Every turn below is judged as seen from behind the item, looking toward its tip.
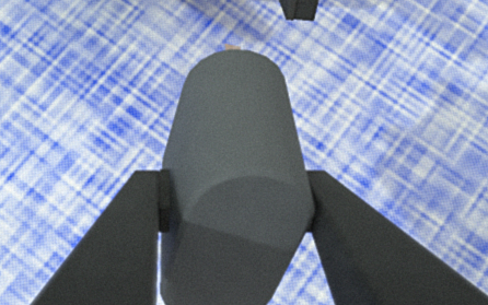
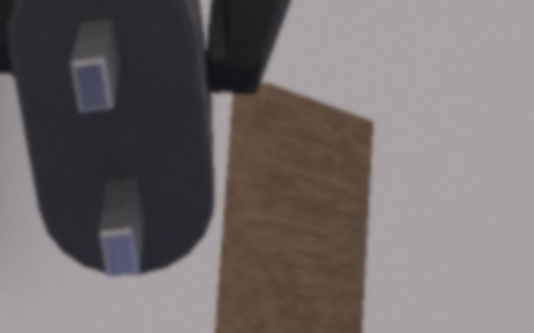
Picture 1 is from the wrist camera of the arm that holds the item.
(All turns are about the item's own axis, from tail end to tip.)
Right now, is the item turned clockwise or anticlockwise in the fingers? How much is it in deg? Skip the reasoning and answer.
clockwise, 13°
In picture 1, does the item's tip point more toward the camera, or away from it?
away
